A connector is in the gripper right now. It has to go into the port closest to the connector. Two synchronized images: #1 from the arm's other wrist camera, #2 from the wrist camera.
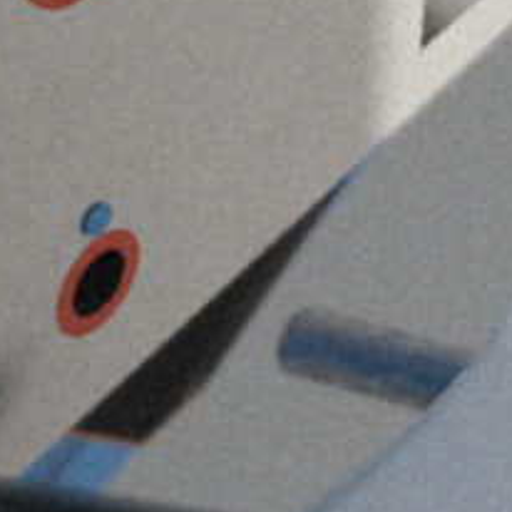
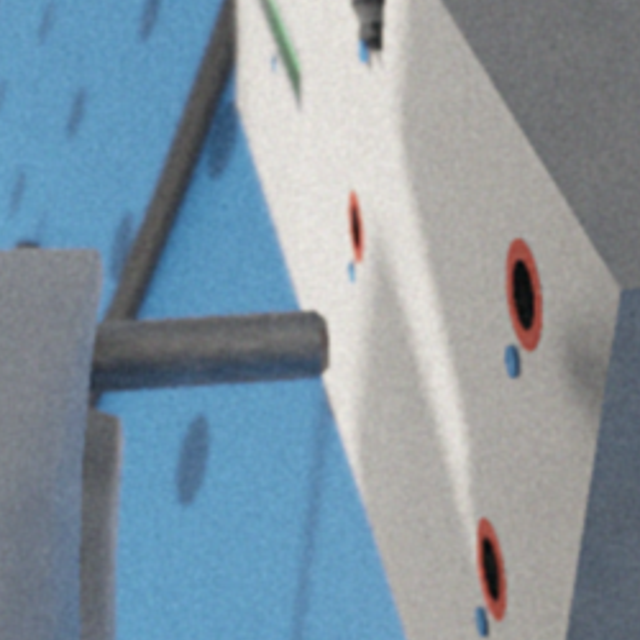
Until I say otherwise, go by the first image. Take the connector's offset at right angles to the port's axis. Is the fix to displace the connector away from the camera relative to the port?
Yes

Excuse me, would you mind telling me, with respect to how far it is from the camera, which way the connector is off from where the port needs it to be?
Too near the camera

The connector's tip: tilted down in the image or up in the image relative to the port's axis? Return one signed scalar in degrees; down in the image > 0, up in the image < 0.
5

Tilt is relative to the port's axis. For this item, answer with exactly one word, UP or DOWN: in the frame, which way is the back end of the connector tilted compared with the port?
UP

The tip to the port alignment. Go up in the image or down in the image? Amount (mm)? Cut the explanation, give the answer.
0.9 mm down

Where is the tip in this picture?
(289, 336)

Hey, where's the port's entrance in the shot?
(98, 282)

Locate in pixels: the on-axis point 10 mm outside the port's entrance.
(264, 345)

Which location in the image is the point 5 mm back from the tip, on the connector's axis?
(377, 361)

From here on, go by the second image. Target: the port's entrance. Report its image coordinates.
(523, 294)

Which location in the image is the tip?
(328, 343)

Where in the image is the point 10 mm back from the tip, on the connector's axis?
(152, 354)

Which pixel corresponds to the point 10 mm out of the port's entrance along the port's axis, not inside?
(356, 311)

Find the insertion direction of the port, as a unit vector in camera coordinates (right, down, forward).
[0.98, -0.08, 0.19]

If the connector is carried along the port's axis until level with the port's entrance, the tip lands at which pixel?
(522, 322)

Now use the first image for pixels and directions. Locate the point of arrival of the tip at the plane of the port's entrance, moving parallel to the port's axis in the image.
(92, 262)

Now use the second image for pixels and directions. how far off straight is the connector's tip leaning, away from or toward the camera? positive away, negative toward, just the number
-5°

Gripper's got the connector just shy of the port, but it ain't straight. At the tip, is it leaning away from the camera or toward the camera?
Toward
